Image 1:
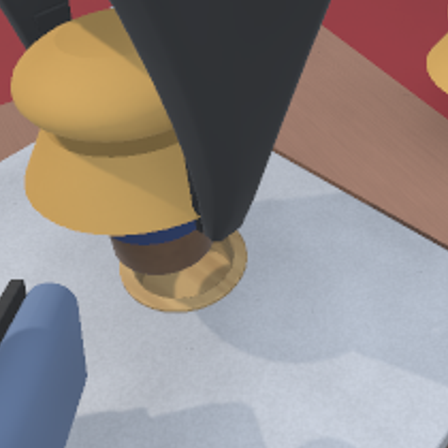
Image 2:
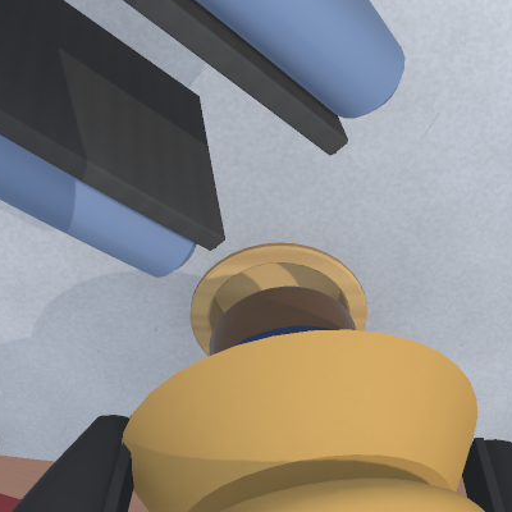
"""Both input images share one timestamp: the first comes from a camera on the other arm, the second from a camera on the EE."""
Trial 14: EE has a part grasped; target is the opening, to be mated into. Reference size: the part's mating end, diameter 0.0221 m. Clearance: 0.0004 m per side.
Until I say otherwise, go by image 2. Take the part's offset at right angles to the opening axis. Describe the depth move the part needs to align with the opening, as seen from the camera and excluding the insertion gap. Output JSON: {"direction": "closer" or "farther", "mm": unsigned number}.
{"direction": "farther", "mm": 3.3}
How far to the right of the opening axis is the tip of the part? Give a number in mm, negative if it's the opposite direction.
0.4
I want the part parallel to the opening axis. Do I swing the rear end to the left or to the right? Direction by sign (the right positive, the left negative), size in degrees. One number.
-5
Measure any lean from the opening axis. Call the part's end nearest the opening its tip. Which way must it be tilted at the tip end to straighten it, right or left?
right
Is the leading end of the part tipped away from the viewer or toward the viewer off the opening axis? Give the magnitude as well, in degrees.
Toward, 3°
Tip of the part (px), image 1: [165, 240]
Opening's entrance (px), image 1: [183, 256]
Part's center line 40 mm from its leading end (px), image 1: [125, 74]
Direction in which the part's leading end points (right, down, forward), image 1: [0.04, 0.75, 0.66]
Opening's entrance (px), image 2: [279, 321]
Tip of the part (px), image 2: [282, 339]
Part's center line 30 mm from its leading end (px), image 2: [313, 508]
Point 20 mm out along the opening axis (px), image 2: [282, 409]
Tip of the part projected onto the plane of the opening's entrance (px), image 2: [280, 305]
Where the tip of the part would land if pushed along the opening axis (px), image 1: [171, 264]
